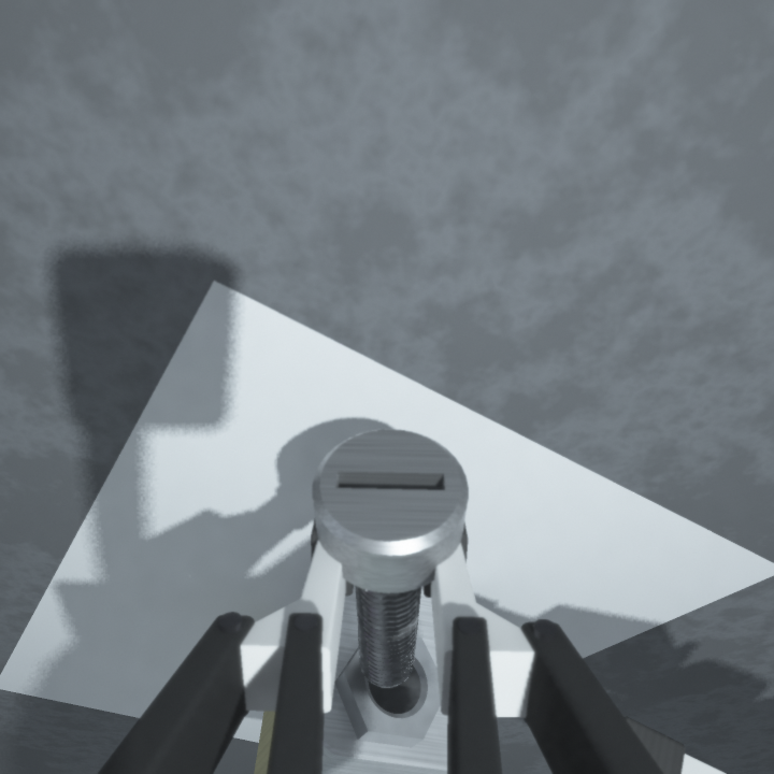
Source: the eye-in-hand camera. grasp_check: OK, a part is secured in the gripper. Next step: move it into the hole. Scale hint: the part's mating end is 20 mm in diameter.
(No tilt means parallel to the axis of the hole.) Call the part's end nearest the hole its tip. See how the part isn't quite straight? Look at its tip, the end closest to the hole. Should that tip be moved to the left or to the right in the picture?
Left
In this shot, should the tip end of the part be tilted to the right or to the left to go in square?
It should be tilted to the left.
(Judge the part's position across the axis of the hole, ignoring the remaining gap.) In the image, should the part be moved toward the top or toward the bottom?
Bottom
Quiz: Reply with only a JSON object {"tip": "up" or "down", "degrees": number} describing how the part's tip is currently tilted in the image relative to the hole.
{"tip": "down", "degrees": 2}
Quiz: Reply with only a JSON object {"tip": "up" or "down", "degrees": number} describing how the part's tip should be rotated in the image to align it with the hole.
{"tip": "up", "degrees": 2}
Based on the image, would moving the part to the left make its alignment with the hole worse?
Yes
